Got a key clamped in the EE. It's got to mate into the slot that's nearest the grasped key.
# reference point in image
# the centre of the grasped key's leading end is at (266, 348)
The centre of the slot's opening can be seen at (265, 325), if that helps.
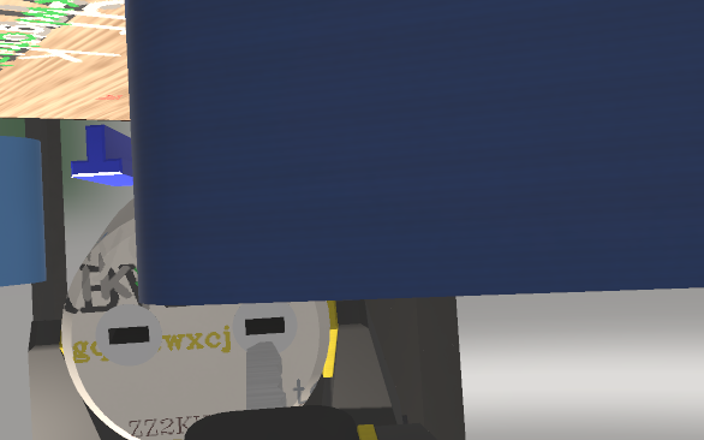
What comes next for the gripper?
It's lined up and straight, so push it straight in.
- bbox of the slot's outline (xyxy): [244, 316, 285, 335]
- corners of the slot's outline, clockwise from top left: (244, 319), (284, 316), (285, 332), (245, 335)
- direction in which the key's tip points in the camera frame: [-0.09, -0.19, 0.98]
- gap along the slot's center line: 12.0 mm
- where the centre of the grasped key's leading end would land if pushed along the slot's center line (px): (265, 325)
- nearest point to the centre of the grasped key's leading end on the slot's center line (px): (266, 348)
